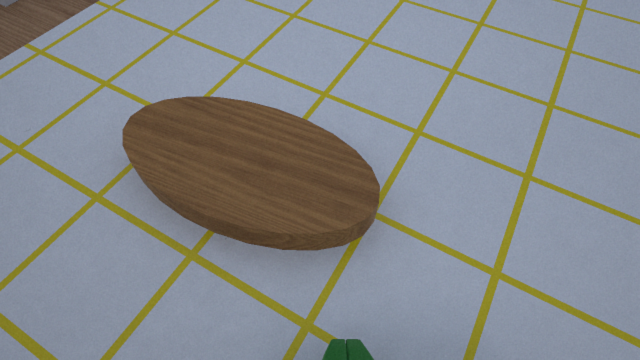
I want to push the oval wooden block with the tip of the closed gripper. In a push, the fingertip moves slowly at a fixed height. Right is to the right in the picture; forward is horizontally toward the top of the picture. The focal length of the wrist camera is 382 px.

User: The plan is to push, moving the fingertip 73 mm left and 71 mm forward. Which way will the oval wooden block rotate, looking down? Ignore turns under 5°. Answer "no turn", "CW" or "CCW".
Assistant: CW

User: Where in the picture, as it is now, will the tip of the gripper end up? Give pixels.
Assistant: (175, 175)
